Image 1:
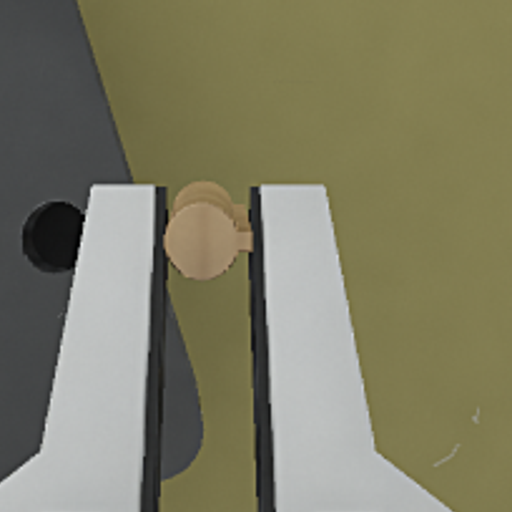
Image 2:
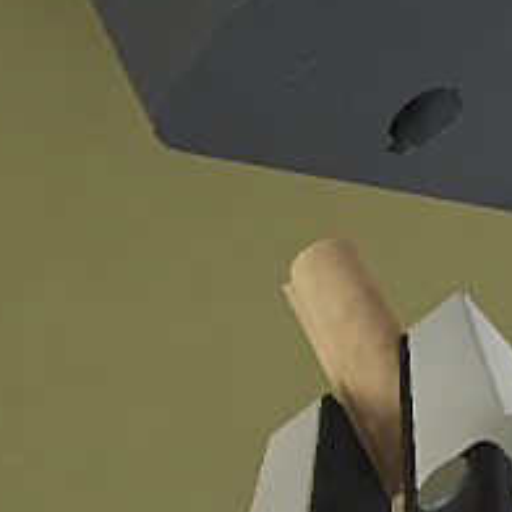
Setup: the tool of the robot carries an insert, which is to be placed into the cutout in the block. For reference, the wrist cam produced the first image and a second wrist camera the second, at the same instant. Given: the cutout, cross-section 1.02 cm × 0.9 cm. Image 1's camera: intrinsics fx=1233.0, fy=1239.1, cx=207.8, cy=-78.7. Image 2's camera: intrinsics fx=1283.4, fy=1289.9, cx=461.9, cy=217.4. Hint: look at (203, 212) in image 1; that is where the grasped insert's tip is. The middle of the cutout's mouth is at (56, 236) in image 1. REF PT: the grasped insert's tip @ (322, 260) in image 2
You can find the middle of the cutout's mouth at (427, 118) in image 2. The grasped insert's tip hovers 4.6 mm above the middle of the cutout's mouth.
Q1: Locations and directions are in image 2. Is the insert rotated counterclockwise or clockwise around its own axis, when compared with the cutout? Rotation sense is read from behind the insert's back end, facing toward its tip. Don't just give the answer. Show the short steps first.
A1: Across its tip, its midline runs from (291, 285) to (354, 235)
Matched to the cutout, that would run from (299, 288) to (345, 232)
So it's rolled about 18° clockwise
Answer: Clockwise
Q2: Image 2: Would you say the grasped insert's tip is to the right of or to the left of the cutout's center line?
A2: Left
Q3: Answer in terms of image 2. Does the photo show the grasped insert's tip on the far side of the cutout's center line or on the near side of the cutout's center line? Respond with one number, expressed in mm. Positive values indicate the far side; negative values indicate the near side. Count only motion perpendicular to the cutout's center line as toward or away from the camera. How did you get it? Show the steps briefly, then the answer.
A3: Tip at (322, 260), cutout at (427, 118)
Gap along the axis ≈ 4.6 mm
Pushed straight in, it lands at (305, 229)
Its miss has a component of 34.5 px to the far side
Scale that way ≈ 4.79 px/mm
Offset = 34.5 / 4.79 = 7.2 mm
Answer: 7.2
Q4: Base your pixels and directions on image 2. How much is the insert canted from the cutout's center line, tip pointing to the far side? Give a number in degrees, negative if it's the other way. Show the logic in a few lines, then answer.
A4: If it were straight, the insert would be seen about 61° from end-on
It's seen about 55° from end-on
Its back end leans 61 - 55 = 6° to the near side, so its tip points to the far side
Answer: 6
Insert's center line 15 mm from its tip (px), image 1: (202, 226)
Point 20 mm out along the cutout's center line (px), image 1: (40, 240)
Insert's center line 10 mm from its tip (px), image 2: (358, 328)
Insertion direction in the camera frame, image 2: [-0.47, -0.75, 0.47]
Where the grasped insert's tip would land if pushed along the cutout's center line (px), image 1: (202, 212)
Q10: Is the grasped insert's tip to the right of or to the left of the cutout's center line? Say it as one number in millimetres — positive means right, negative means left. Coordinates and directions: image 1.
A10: 19.0
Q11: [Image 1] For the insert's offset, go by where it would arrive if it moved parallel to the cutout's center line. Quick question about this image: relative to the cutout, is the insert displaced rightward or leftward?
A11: It's displaced rightward.
